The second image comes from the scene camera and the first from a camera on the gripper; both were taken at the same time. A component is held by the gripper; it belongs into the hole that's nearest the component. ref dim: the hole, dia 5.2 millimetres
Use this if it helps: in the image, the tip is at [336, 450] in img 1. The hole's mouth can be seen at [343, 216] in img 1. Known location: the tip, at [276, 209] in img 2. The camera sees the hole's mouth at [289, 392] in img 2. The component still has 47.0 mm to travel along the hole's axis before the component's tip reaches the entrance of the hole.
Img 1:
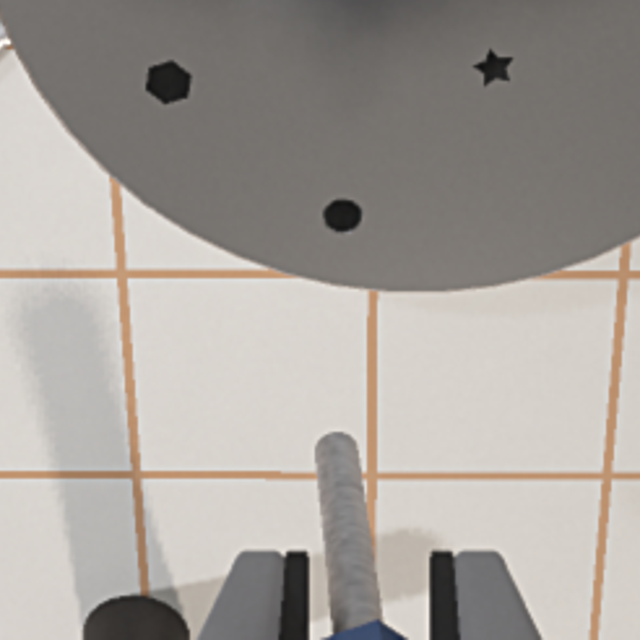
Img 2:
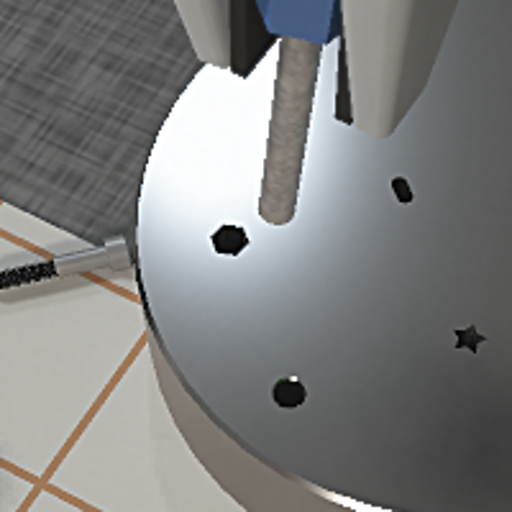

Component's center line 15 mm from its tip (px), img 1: [347, 539]
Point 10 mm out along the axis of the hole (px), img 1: [341, 255]
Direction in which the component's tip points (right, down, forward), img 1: [-0.09, -0.30, 0.95]
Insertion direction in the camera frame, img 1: [0.00, -0.39, 0.92]
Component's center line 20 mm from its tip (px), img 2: [293, 95]
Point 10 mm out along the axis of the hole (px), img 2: [287, 358]
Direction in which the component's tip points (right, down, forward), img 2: [-0.10, 0.40, 0.91]
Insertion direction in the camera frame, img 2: [0.02, 0.38, 0.93]
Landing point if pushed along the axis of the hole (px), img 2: [284, 400]
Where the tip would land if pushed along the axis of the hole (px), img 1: [343, 226]
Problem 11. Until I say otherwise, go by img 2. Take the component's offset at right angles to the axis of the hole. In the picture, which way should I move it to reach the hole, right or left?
right
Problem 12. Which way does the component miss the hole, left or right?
left
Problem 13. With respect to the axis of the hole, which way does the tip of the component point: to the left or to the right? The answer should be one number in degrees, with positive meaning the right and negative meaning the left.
-7
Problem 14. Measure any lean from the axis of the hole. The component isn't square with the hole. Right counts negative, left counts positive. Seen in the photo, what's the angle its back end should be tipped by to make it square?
7°
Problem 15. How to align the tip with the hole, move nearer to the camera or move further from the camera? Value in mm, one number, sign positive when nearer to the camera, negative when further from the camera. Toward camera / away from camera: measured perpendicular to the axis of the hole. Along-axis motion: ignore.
-1.3
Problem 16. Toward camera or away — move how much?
1.3 mm away from the camera.
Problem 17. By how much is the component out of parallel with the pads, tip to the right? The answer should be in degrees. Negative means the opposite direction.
-5
